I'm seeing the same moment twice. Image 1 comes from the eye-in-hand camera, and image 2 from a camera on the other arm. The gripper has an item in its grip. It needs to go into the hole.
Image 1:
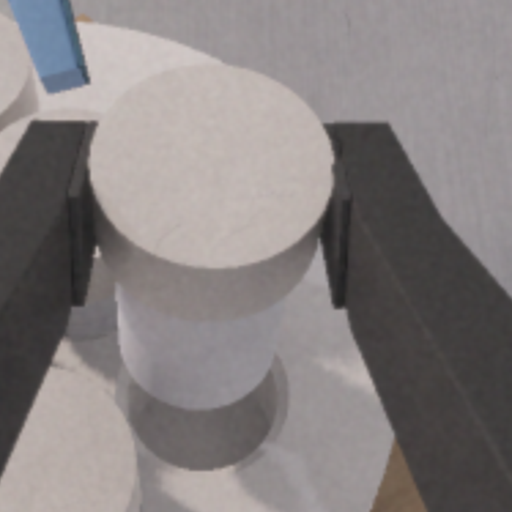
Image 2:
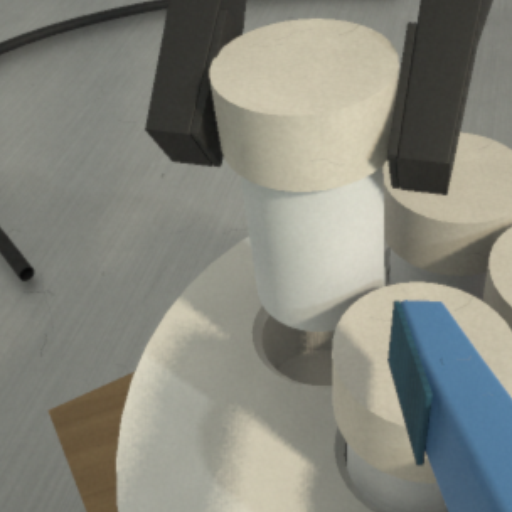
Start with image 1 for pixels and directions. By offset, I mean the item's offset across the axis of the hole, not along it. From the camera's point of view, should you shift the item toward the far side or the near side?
The near side
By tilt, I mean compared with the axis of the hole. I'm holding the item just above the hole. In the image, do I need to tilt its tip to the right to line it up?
Yes
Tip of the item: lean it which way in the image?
Right
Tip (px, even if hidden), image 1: [197, 336]
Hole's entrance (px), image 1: [202, 392]
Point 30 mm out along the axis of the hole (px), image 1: [202, 317]
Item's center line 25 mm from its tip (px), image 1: [203, 264]
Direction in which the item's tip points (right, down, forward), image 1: [-0.05, 0.58, 0.82]
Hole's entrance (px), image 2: [321, 330]
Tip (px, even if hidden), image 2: [320, 286]
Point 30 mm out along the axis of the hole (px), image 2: [318, 231]
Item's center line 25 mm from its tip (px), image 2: [313, 192]
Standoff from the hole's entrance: 17 mm
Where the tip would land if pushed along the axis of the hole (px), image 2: [322, 340]
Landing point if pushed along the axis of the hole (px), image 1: [198, 377]
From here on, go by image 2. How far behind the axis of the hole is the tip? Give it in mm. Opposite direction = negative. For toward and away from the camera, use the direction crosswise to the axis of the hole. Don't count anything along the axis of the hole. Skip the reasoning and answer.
-3
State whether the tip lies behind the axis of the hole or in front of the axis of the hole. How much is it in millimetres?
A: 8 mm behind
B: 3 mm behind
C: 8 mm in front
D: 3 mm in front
D
